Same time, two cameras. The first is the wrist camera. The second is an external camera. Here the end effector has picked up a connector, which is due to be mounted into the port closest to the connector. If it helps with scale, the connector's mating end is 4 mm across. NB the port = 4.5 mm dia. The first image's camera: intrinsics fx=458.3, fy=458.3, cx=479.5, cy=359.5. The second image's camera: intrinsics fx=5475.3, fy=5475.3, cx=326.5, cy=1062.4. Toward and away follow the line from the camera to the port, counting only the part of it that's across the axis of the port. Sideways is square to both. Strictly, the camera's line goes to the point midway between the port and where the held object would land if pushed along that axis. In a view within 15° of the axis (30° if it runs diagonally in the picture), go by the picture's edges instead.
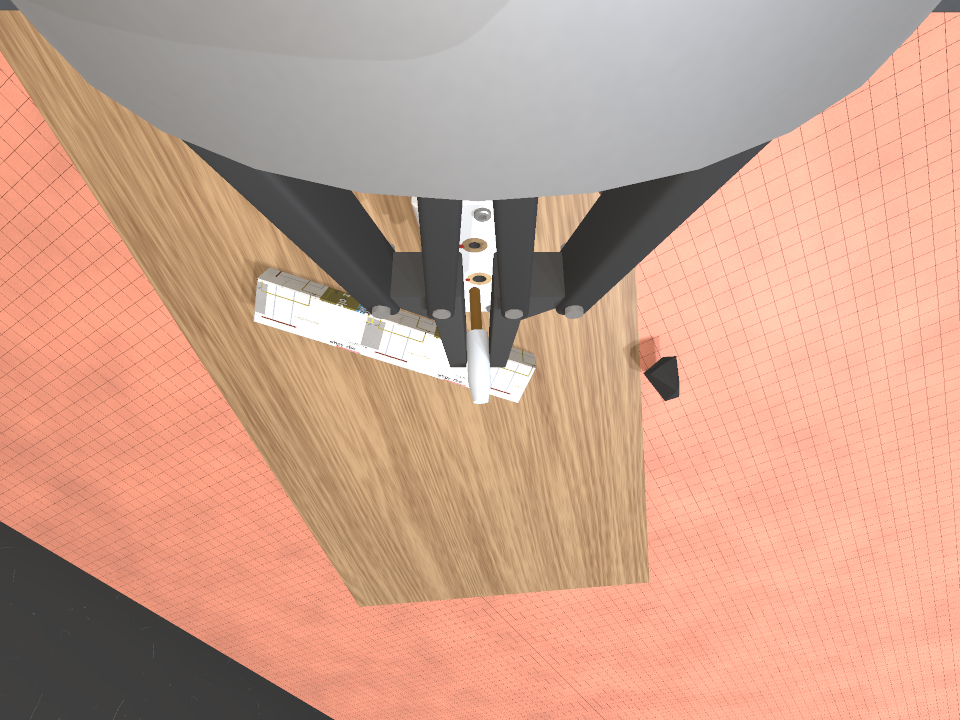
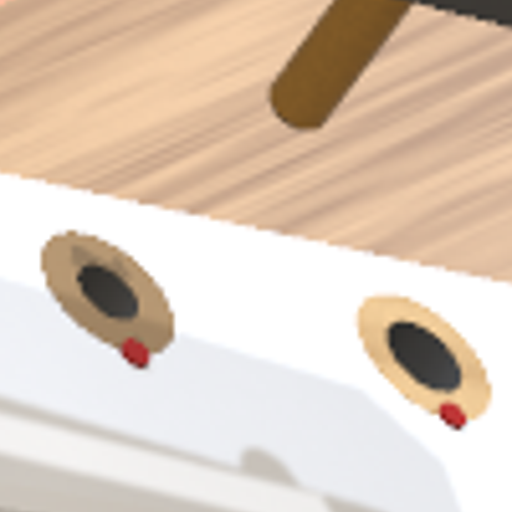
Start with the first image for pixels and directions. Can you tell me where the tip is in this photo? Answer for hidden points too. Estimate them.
(474, 288)
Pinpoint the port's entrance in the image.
(474, 245)
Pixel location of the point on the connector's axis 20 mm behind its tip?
(477, 338)
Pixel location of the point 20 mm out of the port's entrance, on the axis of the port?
(474, 293)
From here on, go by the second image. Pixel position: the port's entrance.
(108, 293)
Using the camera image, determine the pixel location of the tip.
(290, 113)
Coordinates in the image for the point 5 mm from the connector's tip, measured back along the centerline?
(335, 53)
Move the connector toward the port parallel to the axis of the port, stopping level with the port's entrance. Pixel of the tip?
(135, 300)
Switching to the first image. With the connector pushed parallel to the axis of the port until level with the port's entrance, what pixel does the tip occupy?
(474, 248)
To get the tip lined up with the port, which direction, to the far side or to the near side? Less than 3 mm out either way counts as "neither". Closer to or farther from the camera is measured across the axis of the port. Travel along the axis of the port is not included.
neither
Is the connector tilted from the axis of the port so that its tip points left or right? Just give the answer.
left
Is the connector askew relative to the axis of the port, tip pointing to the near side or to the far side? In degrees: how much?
1° to the far side
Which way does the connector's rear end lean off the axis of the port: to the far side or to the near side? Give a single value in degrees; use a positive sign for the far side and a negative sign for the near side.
-1
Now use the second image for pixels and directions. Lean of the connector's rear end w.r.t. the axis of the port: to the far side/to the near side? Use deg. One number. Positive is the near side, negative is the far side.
-1
